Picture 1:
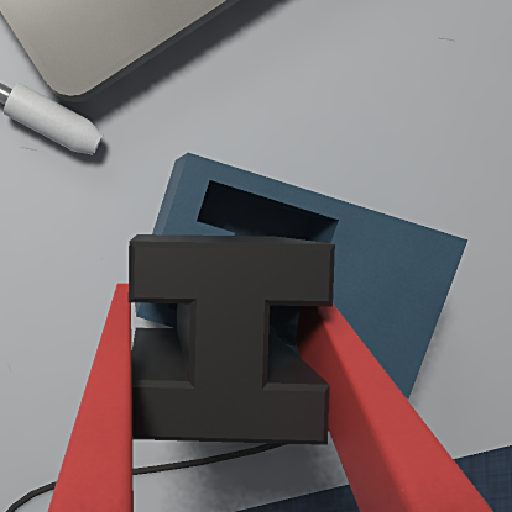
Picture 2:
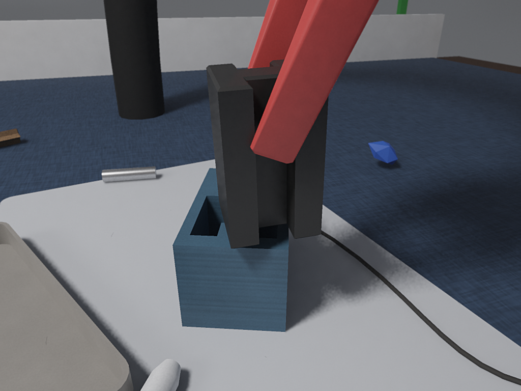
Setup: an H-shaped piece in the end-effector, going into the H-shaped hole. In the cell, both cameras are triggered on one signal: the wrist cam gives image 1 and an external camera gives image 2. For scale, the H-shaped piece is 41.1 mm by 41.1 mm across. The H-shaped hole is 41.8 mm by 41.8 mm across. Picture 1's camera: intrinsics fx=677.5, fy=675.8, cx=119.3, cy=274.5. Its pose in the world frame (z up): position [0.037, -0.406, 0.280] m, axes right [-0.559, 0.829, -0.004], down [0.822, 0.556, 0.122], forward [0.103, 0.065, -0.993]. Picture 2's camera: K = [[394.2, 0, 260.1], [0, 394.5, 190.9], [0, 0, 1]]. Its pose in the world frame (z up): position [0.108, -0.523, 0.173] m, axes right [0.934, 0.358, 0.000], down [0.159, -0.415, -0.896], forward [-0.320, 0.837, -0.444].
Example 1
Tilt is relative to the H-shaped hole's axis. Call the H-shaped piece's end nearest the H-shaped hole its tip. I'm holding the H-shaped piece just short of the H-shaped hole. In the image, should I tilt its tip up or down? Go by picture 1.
Up
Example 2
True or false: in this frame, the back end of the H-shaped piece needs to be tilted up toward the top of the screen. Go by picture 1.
False
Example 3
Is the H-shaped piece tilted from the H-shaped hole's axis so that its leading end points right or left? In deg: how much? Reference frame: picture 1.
right, 3°
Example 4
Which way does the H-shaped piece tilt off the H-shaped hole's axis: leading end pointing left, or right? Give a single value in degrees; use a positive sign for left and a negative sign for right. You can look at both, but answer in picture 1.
-3
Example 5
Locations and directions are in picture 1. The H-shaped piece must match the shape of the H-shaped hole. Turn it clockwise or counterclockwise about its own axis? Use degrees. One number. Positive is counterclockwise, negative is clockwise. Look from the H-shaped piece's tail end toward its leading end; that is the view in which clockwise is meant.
-16
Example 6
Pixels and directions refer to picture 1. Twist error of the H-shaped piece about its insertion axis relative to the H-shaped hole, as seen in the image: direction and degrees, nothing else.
counterclockwise 16°
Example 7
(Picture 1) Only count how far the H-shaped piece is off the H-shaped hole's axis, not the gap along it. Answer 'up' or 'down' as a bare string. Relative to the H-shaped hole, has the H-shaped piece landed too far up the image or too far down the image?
down
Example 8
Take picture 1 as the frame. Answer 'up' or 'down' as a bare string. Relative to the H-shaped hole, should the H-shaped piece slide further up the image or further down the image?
up
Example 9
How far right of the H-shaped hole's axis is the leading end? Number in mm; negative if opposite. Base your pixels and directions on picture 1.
-15.8
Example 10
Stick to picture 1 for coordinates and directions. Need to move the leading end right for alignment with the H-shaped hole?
yes
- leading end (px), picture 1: (203, 302)
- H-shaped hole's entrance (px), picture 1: (252, 264)
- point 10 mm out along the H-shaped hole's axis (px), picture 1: (259, 268)
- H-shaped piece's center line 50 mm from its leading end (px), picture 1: (219, 328)
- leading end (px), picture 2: (266, 218)
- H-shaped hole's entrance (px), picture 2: (238, 215)
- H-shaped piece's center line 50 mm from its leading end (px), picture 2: (263, 120)
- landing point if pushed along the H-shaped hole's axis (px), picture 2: (266, 228)
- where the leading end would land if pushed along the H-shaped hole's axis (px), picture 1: (201, 299)
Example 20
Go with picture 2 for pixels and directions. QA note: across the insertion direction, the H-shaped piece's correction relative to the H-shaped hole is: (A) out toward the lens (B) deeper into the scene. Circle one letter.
B
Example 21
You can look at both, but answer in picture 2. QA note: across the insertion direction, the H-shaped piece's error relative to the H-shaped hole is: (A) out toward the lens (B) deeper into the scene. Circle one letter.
A
